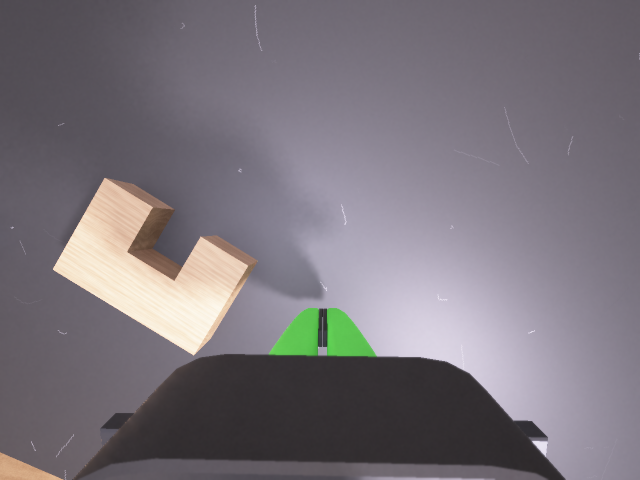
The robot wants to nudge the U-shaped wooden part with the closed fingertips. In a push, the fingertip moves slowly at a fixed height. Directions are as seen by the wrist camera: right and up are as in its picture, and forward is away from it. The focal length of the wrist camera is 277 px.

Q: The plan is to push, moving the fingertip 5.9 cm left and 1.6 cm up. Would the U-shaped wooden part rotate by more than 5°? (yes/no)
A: no
